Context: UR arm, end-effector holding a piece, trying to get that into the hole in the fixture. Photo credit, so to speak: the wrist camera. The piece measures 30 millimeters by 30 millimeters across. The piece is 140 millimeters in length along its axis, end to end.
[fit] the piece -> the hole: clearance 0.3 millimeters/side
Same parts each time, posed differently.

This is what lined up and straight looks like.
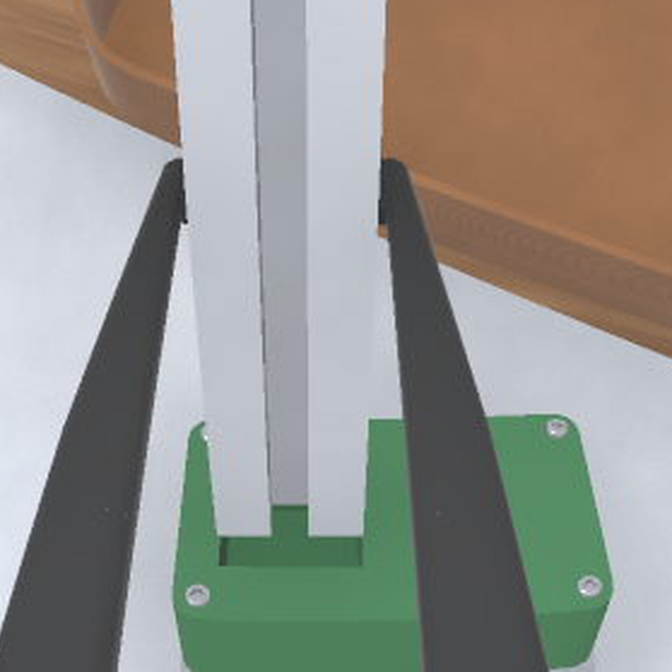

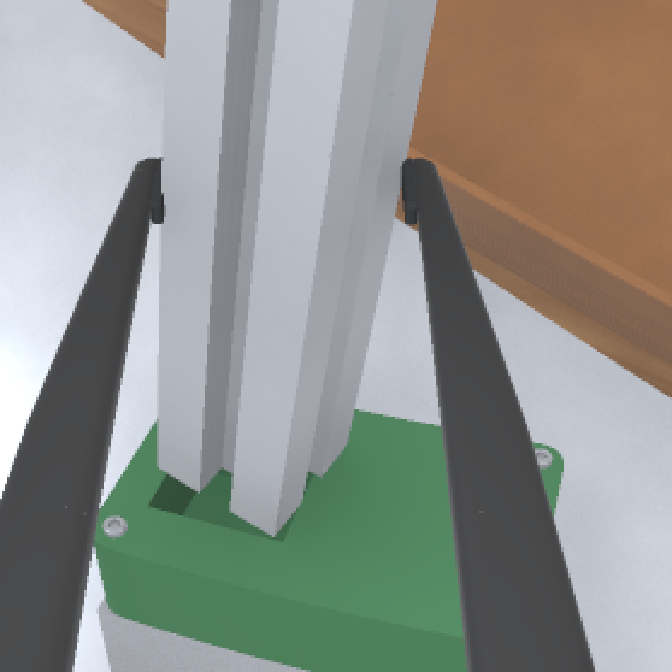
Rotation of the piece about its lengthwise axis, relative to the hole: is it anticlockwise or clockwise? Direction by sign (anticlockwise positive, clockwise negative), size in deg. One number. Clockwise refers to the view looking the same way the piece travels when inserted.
-13.5
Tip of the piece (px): x=253, y=456
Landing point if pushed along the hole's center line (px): x=254, y=468
